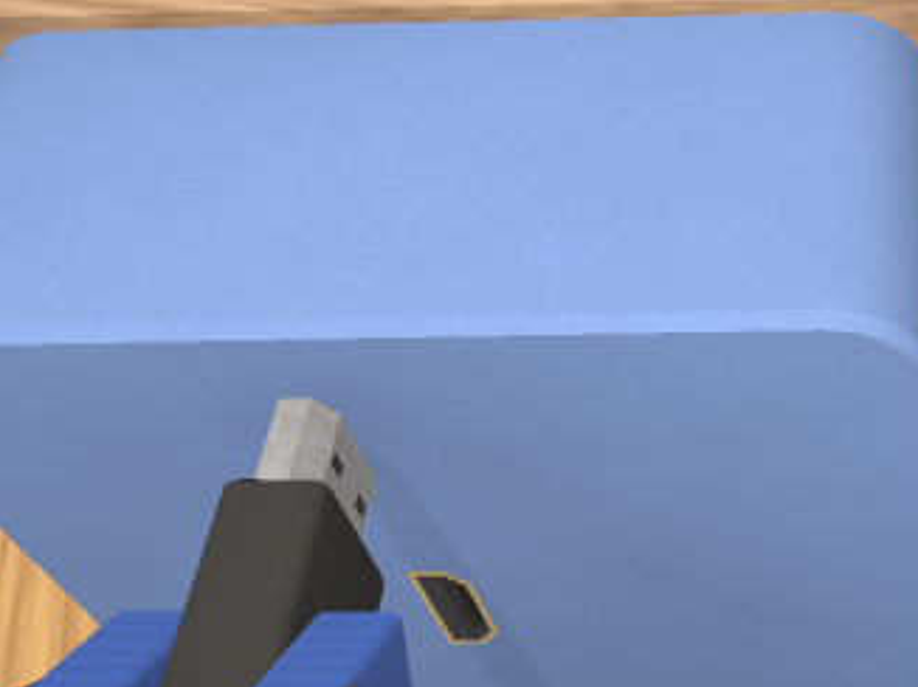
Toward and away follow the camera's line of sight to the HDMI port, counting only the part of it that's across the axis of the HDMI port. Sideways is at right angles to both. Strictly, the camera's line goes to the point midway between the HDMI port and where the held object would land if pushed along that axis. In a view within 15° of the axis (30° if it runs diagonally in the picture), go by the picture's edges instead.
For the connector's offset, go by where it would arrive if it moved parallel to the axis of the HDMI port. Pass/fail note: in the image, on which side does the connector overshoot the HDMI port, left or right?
Left
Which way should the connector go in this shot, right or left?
It should go right.
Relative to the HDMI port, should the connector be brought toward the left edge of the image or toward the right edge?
It should be brought toward the right edge.
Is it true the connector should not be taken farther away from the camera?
No
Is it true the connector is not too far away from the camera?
Yes
